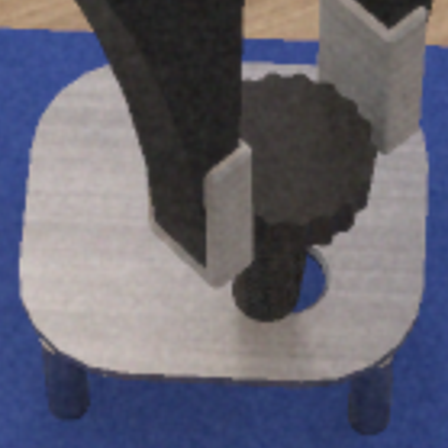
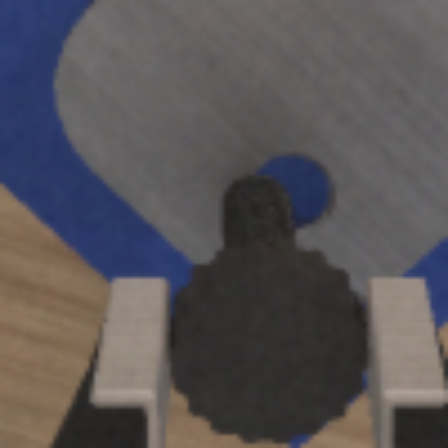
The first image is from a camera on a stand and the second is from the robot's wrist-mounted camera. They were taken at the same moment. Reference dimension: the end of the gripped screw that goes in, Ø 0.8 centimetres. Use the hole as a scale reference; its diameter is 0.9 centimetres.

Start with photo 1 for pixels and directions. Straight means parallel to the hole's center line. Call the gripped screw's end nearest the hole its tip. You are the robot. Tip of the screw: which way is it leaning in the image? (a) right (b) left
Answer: b

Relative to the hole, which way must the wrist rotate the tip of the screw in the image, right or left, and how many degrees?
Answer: Right, 4 degrees

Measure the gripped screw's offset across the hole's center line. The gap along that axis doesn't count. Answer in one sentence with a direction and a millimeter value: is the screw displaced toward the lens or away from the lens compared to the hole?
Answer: It is displaced 3.0 mm toward the lens.

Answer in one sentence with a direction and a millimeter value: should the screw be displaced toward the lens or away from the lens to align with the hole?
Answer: It should be displaced 3.0 mm away from the lens.

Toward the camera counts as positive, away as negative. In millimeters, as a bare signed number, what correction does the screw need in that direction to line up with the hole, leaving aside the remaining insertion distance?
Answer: -3.0

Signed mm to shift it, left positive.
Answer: -2.4 mm

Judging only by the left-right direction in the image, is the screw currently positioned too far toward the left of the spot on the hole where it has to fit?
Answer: Yes
